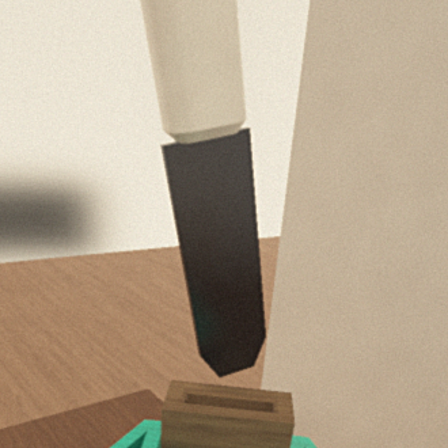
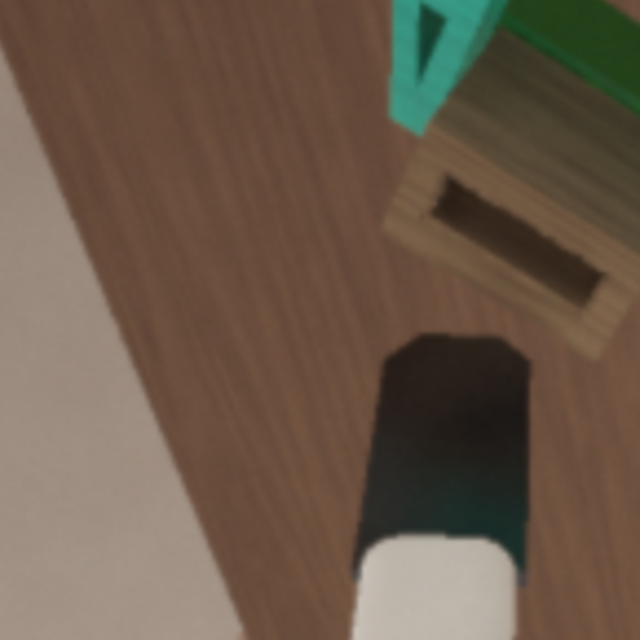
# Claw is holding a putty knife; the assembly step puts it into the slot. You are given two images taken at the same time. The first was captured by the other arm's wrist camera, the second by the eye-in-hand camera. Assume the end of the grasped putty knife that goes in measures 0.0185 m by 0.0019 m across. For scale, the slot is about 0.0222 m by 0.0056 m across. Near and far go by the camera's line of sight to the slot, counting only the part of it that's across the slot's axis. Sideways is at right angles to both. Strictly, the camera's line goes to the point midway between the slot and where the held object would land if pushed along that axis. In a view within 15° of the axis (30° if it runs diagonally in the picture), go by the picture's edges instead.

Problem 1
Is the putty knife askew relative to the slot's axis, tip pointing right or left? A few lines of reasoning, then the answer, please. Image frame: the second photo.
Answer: Tip at (459, 337)
50 mm back along its center line: (441, 550)
If it were straight, that would be at (335, 548)
The difference has a component of 91.6 px right
At about 9.36 px/mm, that's 91.6 / 9.36 = 9.8 mm
Its back end leans asin(9.8 / 50) = 11° that way, so its tip points left
Answer: left

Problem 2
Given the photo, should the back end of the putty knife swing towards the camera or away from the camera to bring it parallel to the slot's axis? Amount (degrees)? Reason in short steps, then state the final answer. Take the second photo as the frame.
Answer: Tip at (459, 337)
50 mm back along its center line: (441, 550)
If it were straight, that would be at (335, 548)
The difference has a component of 46.7 px towards the camera
At about 7.41 px/mm, that's 46.7 / 7.41 = 6.3 mm
Its back end leans asin(6.3 / 50) = 7° that way, so its tip points away from the camera
Answer: 7 deg away

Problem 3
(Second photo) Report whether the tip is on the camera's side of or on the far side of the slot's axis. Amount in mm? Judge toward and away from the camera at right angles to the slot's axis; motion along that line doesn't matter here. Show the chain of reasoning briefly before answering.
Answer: The second photo: tip at (459, 337), slot at (515, 247)
The first photo: tip at (236, 371), slot at (229, 400)
Let g be the gap along the axis, d the offset away from the second photo's camera, and s the offset to the right in the second photo
s ≈ -0.3 mm
In the second photo it looks 12.8 mm out along the axis: 0.46 g + 0.89 d = 12.8
In the first photo it looks 8.0 mm out along the axis: 0.87 g + 0.5 d + 0.02 s = 8.0
Solving: g = 1.3 mm, d = 13.7 mm
Answer: 13.7 mm to the far side

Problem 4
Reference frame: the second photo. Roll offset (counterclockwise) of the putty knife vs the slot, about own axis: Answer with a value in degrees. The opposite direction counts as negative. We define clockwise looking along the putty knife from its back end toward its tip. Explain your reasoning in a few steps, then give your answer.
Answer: Across its tip, its midline runs from (419, 337) to (499, 338)
Matched to the slot, that would run from (423, 320) to (495, 355)
So it's rolled about 26° counterclockwise
Answer: +26
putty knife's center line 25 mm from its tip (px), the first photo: (224, 282)
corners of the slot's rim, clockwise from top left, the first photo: (186, 390), (274, 399), (274, 411), (183, 401)
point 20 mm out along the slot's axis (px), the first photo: (238, 323)
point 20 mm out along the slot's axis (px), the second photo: (472, 320)
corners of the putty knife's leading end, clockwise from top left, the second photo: (419, 333), (499, 334), (499, 341), (419, 340)
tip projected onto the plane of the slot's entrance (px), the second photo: (462, 333)
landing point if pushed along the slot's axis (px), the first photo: (235, 375)

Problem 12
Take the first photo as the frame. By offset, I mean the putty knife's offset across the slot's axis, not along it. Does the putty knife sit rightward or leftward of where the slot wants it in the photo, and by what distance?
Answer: Rightward, 0.8 mm
